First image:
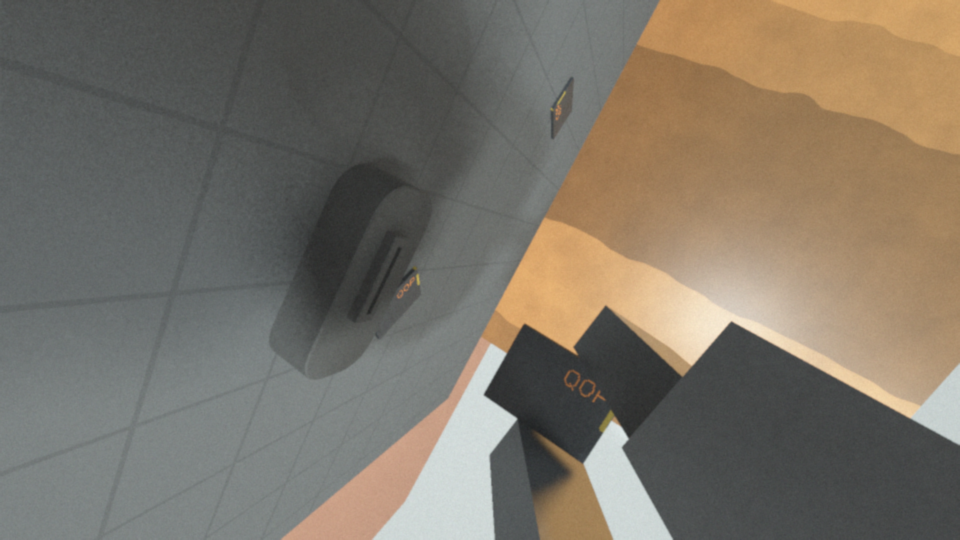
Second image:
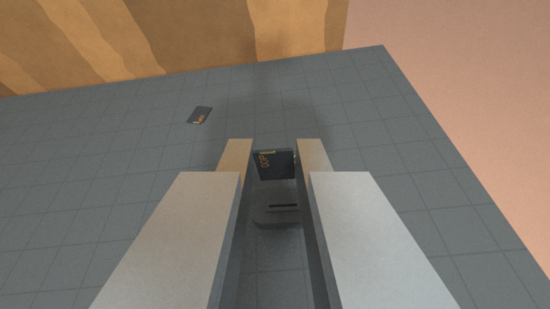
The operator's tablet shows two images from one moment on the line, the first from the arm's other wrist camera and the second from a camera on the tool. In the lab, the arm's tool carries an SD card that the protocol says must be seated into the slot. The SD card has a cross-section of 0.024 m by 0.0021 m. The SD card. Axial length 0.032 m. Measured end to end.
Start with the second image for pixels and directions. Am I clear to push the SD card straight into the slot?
Yes. It's lined up and straight, so push it straight in.
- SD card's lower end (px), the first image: (503, 359)
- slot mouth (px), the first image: (383, 281)
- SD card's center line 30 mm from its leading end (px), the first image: (599, 422)
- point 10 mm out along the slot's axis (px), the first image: (408, 297)
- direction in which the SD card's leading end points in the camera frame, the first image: [-0.83, -0.49, 0.27]
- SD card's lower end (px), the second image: (277, 178)
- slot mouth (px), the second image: (283, 205)
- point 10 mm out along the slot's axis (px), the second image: (282, 200)
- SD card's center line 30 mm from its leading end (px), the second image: (272, 152)
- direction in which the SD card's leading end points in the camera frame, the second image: [0.11, 0.58, 0.81]
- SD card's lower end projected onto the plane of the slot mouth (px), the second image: (283, 205)
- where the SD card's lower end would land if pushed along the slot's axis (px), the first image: (383, 281)

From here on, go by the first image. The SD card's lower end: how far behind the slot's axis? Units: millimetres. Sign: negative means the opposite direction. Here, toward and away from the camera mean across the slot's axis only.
-0.1
